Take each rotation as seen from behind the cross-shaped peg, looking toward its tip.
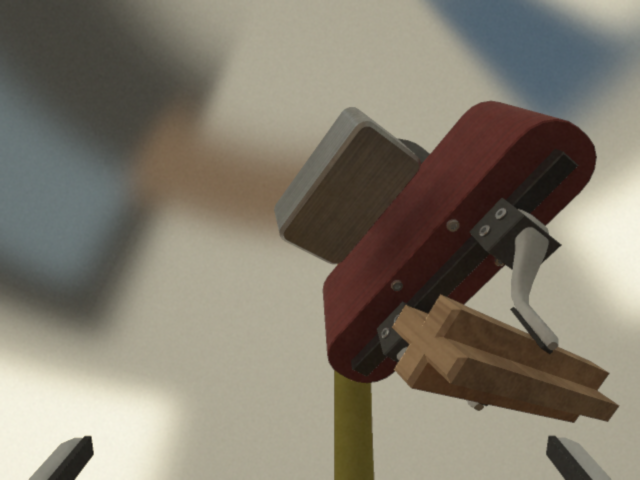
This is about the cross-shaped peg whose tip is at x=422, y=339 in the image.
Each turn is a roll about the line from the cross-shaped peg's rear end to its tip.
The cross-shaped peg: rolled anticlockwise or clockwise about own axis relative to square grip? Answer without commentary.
clockwise
